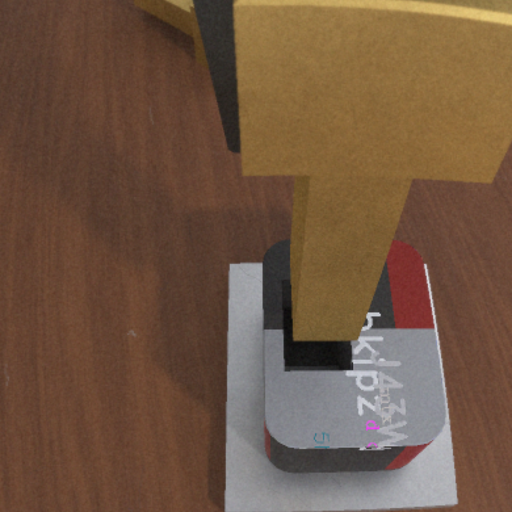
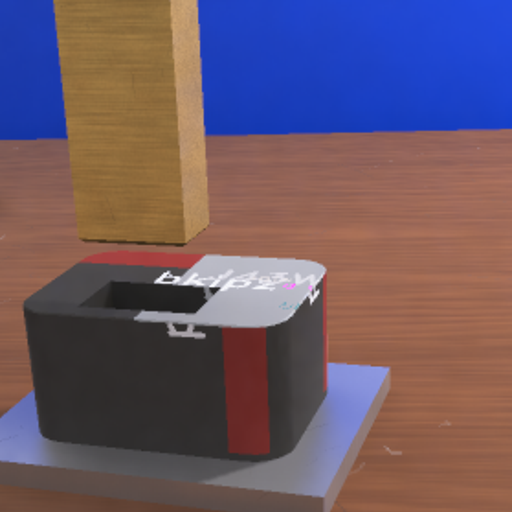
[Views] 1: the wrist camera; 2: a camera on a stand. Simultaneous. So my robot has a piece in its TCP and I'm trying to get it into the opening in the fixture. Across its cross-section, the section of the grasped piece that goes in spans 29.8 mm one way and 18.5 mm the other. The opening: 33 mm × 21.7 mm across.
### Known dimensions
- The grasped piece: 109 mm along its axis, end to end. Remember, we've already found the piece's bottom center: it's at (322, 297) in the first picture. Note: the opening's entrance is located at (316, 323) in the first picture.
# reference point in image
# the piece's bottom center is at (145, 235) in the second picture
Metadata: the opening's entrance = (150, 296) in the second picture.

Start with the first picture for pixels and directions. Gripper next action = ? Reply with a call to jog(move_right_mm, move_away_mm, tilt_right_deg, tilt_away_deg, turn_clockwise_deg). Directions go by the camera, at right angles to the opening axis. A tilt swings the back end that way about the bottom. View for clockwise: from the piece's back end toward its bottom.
jog(-0.4, -0.5, 0, 0, 0)
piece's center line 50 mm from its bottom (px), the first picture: (342, 186)
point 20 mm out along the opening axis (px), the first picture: (321, 292)
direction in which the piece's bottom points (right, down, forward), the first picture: [0.02, 0.40, 0.92]
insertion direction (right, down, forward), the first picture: [0.03, 0.40, 0.92]
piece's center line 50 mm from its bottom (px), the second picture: (129, 35)
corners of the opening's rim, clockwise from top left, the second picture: (77, 306), (110, 281), (221, 287), (194, 314)
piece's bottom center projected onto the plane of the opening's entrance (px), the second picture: (149, 296)
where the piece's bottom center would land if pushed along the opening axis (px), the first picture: (317, 322)
